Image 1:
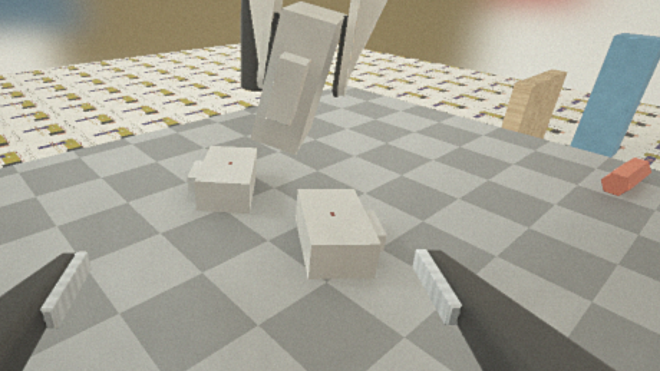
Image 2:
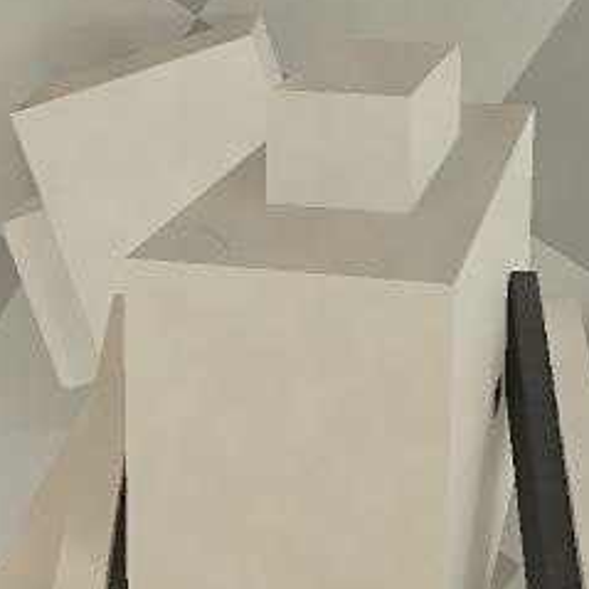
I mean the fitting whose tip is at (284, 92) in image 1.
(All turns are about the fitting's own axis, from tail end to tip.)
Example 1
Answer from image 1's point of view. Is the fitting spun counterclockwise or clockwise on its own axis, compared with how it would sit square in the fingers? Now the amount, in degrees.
Clockwise, 12°
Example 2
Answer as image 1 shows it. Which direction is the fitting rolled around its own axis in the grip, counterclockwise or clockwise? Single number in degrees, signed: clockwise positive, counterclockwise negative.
12
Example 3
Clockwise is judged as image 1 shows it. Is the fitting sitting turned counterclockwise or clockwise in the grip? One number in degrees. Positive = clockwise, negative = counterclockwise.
12
